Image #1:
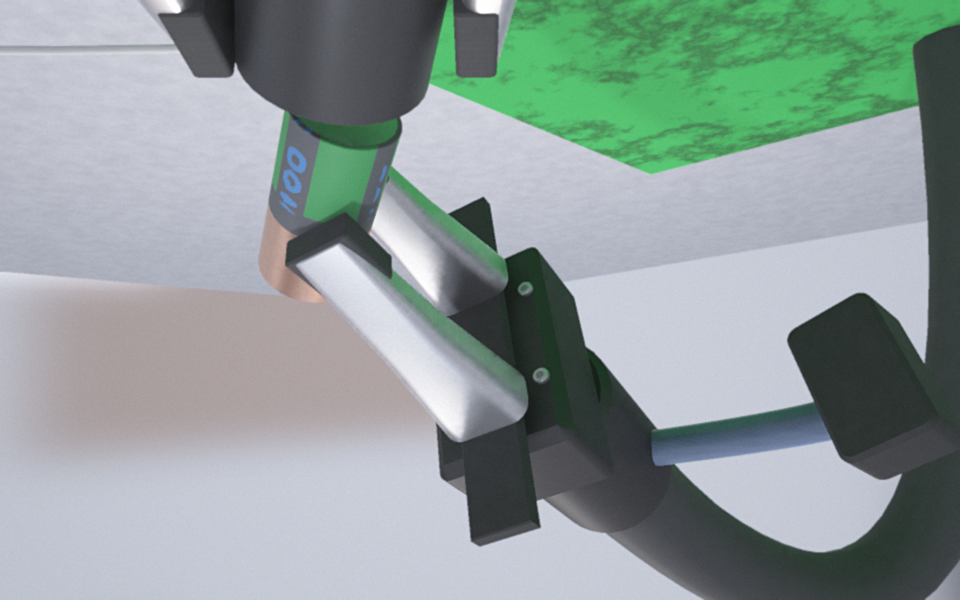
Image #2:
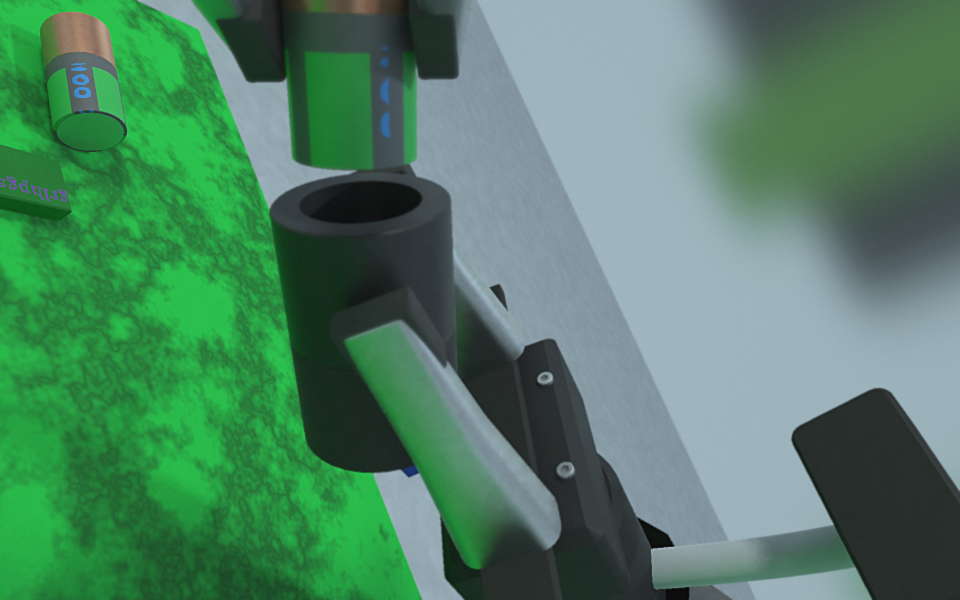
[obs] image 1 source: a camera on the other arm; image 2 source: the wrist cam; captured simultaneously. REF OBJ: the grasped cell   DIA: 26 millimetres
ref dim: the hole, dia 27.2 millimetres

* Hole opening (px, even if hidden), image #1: [334, 66]
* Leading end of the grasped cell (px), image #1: [346, 111]
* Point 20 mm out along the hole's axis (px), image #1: [326, 141]
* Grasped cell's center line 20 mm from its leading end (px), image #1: [329, 180]
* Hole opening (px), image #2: [361, 200]
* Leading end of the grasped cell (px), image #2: [355, 157]
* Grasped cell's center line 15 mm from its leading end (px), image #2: [352, 84]
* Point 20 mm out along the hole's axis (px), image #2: [352, 110]
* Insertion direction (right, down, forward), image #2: [0.02, 0.88, 0.47]
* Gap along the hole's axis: 10.9 mm
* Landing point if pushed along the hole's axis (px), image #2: [360, 206]
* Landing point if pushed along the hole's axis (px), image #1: [351, 69]

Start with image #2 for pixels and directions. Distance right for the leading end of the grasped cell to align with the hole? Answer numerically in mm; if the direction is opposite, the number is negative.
0.4

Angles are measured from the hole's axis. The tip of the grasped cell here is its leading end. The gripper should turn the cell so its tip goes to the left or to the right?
So the tip goes to the right.

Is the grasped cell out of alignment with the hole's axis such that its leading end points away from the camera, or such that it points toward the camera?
Toward

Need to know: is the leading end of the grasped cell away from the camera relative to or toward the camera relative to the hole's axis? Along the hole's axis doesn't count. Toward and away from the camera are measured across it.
Toward

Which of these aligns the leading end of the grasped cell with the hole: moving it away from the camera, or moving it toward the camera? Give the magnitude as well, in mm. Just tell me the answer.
3.5 mm away
